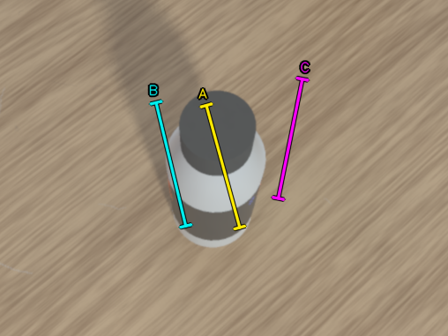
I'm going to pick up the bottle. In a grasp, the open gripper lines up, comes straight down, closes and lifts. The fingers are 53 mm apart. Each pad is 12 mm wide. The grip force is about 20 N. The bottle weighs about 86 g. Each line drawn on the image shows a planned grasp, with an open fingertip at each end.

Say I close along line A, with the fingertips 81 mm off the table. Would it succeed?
Yes.
